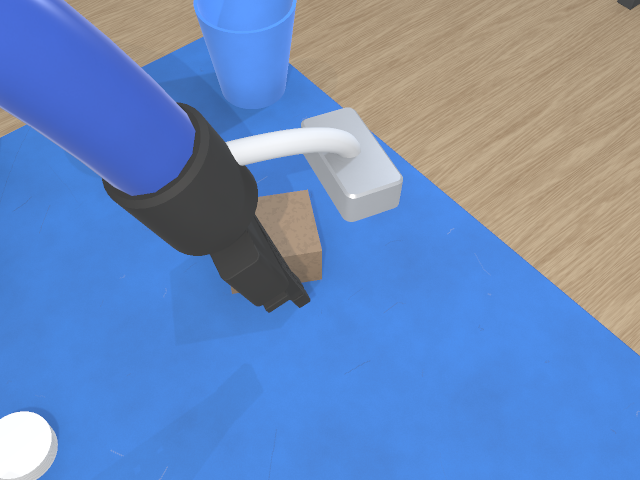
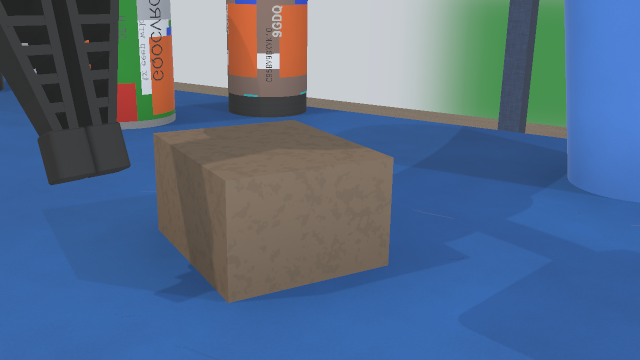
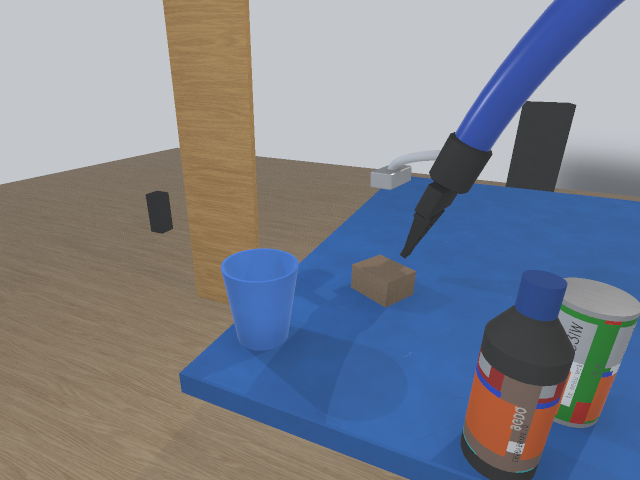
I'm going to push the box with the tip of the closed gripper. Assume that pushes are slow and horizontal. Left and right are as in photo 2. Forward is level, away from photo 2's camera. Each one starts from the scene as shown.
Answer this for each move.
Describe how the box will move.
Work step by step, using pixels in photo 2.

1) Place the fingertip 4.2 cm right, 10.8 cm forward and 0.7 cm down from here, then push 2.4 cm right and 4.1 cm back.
Center of mass: [266, 196]
Path: [265, 126] to [316, 148]
Looking along the push, its line passes 2.8 cm left of the center of mass.
Pushing on the left turns it clockwise.
Answer: It slides, and turns clockwise by about 20° (seen from above).

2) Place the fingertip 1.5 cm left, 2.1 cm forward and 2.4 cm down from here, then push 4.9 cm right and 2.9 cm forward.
Center of mass: [266, 196]
Path: [71, 225] to [230, 200]
Looking along the push, its line passes 1.4 cm left of the center of mass.
Pushing on the left turns it clockwise.
Answer: It slides, and turns clockwise by about 25° (seen from above).

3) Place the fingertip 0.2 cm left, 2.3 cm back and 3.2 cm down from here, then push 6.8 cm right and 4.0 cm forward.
Center of mass: [266, 196]
Path: [64, 313] to [315, 258]
Looking along the push, its line passes 3.1 cm right of the center of mass.
Pushing on the right turns it counterclockwise.
Answer: It slides, and turns counterclockwise by about 35° (seen from above).
